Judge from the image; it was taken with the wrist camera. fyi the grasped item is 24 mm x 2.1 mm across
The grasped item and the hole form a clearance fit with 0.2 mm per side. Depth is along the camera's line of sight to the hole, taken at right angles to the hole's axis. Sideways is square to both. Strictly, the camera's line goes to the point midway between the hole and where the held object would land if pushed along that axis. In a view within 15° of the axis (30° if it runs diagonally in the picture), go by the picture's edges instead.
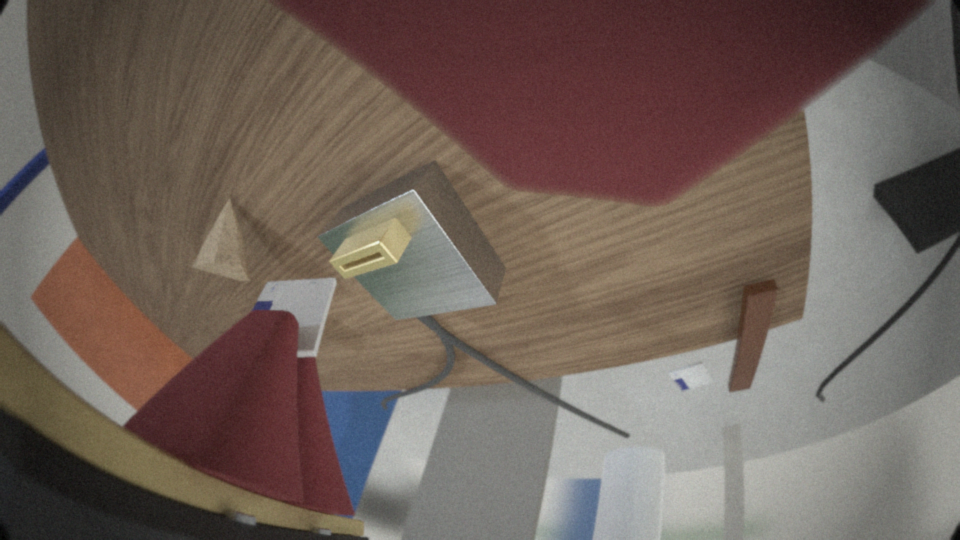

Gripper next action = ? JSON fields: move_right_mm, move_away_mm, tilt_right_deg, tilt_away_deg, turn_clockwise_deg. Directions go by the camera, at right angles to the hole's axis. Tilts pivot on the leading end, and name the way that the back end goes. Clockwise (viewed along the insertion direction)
{"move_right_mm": 13.3, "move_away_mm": 7.4, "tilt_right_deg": -9, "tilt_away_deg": 26, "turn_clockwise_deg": -32}
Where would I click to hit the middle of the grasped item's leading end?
[300, 282]
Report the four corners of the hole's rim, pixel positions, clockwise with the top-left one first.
[340, 266], [378, 252], [383, 257], [344, 270]
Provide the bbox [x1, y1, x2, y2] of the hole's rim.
[340, 252, 383, 270]
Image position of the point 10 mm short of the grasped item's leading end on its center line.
[292, 301]
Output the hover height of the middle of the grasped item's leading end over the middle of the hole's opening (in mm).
25.1 mm
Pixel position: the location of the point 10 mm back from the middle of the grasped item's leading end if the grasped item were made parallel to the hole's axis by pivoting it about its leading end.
[284, 306]
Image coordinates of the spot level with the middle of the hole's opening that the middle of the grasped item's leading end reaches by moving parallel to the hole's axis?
[338, 232]
